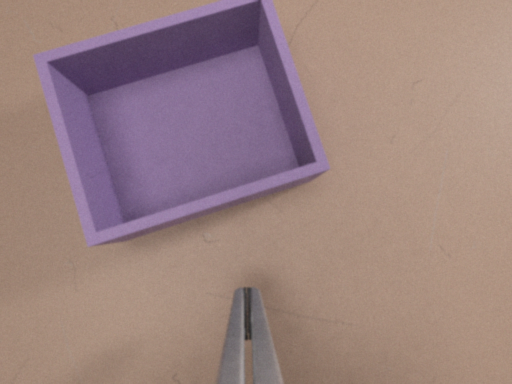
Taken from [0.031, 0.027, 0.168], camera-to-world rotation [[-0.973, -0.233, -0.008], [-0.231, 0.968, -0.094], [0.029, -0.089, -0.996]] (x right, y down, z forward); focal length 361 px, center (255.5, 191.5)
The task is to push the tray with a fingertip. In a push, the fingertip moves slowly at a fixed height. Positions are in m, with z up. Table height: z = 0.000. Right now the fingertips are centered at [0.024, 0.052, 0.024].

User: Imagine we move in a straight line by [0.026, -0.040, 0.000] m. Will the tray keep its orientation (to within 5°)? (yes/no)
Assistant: yes
